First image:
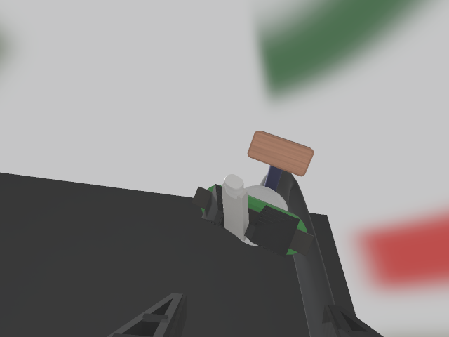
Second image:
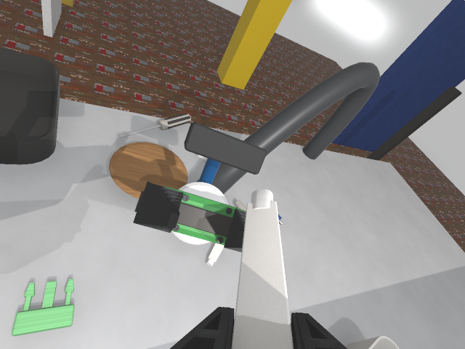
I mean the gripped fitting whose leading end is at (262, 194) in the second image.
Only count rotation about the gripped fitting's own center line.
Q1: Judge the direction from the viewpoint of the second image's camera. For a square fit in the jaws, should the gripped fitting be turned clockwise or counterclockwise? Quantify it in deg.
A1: 9° clockwise
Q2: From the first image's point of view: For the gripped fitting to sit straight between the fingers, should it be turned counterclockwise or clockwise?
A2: counterclockwise
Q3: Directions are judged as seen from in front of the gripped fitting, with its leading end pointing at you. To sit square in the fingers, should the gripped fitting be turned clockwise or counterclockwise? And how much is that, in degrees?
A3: 9° counterclockwise
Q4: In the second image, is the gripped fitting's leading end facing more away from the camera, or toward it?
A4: away
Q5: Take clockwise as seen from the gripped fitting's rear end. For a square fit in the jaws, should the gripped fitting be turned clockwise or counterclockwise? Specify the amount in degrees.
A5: 9° clockwise
